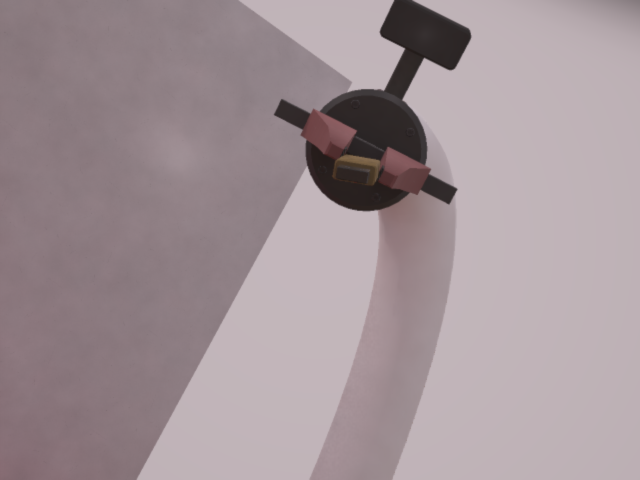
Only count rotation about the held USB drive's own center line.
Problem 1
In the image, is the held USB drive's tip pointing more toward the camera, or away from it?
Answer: toward
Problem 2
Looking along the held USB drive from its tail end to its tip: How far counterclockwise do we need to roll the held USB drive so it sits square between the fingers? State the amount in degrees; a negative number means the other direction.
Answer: 17
